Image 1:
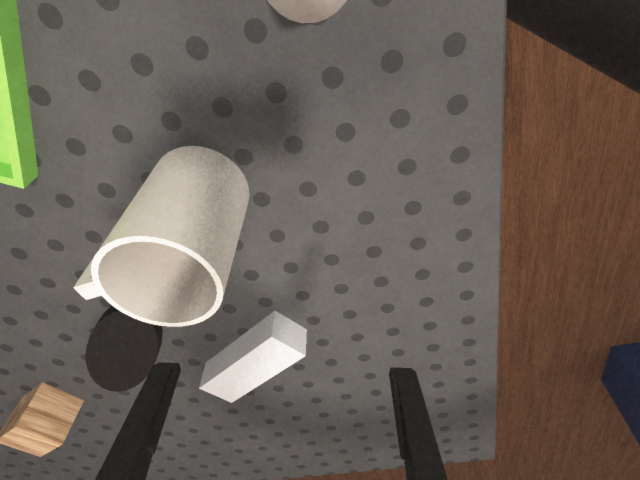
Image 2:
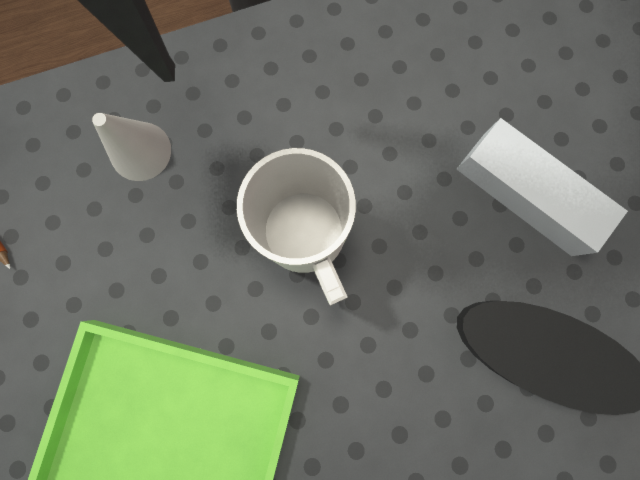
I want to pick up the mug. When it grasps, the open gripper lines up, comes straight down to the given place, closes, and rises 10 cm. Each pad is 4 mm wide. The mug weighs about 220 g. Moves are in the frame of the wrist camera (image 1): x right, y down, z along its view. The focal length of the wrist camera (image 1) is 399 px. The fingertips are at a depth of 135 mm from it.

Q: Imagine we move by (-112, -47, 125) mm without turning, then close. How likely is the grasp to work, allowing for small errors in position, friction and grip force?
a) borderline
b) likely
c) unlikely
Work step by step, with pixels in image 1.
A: Open fingertips: (75, 233) and (185, 235)
Their height above the table: 56 mm
Way in: clear.
The fingers overlap it by 46 mm from their tips.
Width at the pads: 3 mm
Once gripped, the pads press on it head-on.
Weight: about 220 g
Center of mass: (177, 227), 28 mm horizontally from the middle of where it's gripped
The pads can hold that.
Answer: b
